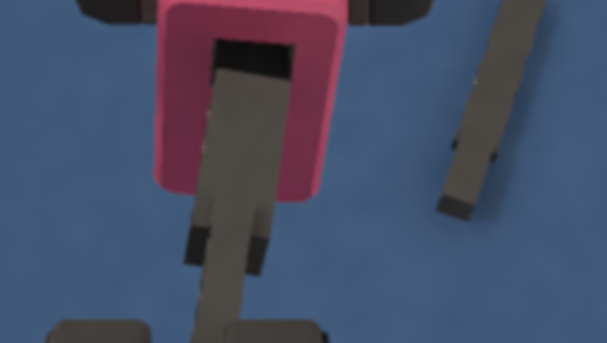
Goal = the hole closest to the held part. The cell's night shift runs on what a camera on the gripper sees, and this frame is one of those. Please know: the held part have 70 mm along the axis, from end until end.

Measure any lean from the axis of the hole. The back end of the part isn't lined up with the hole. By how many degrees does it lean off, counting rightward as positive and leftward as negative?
-4°
